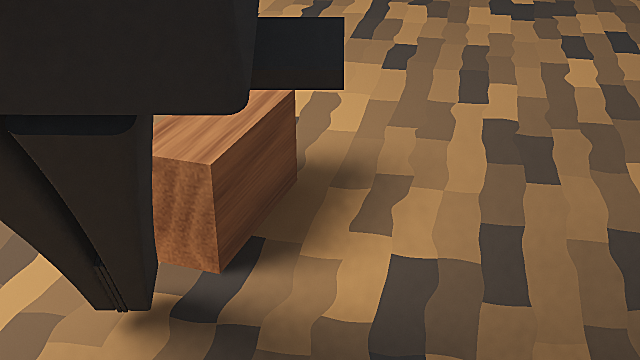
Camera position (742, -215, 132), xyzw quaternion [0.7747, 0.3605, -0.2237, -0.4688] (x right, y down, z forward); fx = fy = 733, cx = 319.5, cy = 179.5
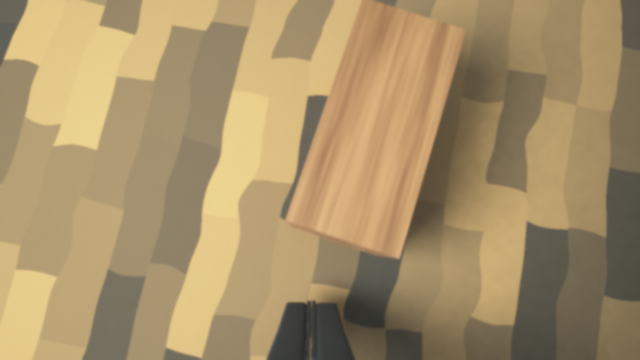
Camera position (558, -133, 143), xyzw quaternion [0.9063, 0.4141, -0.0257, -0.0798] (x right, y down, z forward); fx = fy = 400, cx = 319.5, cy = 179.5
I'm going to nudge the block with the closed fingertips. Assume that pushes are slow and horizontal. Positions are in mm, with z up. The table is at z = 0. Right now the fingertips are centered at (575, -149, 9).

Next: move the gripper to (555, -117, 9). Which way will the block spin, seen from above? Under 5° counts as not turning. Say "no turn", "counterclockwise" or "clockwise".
no turn

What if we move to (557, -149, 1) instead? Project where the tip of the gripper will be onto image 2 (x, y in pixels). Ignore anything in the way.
(277, 275)

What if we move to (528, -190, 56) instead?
(10, 318)
